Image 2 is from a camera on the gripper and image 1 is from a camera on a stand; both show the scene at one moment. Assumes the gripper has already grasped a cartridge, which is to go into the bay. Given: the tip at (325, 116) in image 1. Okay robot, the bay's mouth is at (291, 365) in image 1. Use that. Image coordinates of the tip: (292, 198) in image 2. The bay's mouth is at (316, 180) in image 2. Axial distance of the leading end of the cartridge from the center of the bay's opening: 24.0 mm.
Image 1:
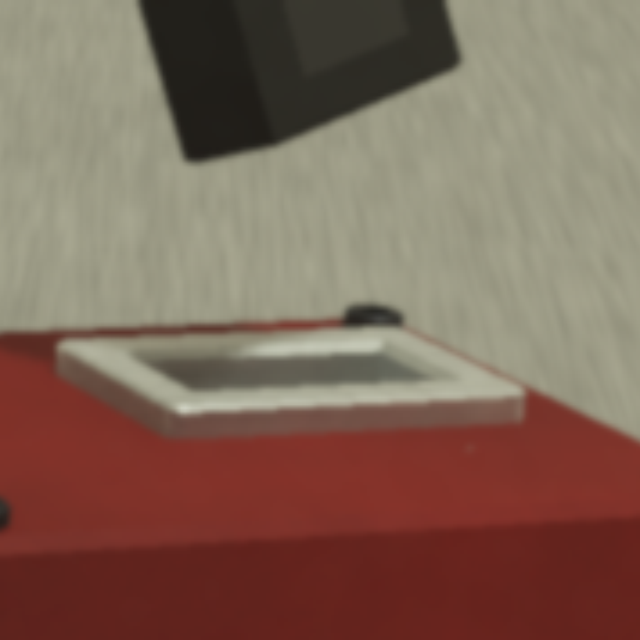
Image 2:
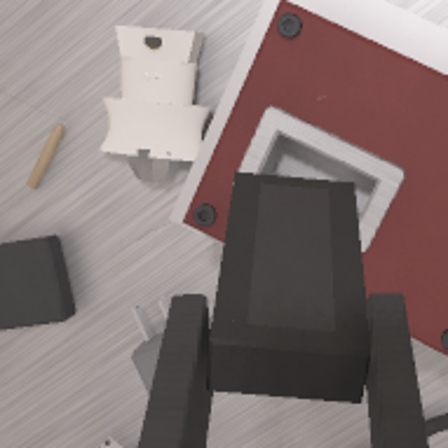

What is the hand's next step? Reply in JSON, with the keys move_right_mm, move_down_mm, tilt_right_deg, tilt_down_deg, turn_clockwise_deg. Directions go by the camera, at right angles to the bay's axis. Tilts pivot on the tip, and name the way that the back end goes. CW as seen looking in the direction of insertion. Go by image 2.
{"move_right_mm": 2.1, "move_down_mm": -1.2, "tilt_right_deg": -9, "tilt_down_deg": -22, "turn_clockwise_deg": 17}
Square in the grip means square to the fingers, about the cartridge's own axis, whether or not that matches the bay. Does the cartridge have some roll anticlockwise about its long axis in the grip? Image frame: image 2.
no
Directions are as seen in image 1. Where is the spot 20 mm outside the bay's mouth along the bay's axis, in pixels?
(317, 163)
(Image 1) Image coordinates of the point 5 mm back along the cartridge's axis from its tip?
(311, 66)
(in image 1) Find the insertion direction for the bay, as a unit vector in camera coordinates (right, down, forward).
[-0.06, 0.92, 0.39]
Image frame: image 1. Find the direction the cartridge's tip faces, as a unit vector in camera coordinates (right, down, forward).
[0.31, 0.92, 0.23]
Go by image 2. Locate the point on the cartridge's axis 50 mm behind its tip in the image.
(288, 339)
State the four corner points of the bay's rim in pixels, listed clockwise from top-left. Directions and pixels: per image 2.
(278, 133), (377, 181), (354, 227), (257, 178)
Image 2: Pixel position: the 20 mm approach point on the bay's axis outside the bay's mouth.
(304, 191)
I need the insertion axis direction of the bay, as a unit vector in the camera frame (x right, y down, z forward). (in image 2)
[0.19, -0.17, 0.97]
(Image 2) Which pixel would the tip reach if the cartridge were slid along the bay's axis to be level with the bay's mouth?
(308, 184)
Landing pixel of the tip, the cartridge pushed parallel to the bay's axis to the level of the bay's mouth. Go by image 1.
(293, 359)
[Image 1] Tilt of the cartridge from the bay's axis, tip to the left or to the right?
right
